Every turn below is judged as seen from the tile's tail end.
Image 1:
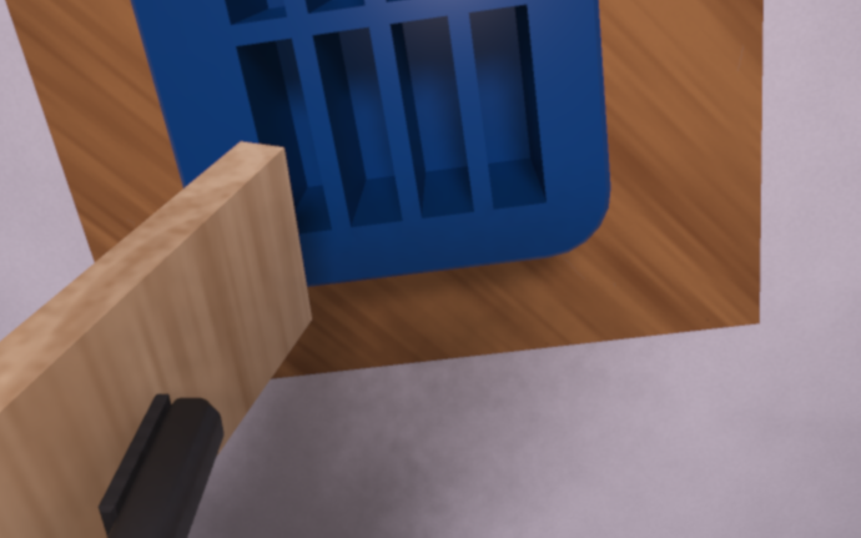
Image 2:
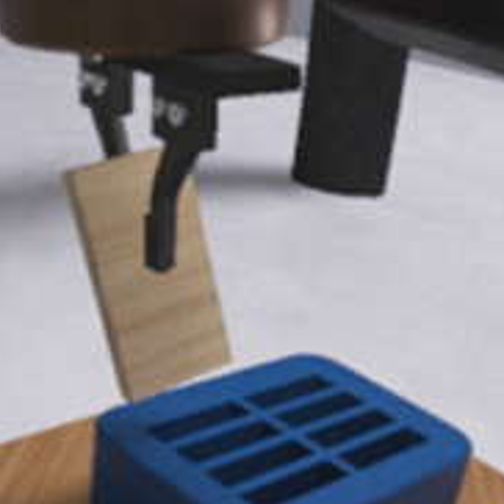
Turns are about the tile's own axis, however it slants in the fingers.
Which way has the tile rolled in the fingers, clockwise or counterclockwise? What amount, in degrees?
Counterclockwise, 2 degrees

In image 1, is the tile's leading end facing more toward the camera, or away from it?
Away

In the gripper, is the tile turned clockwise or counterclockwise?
Counterclockwise
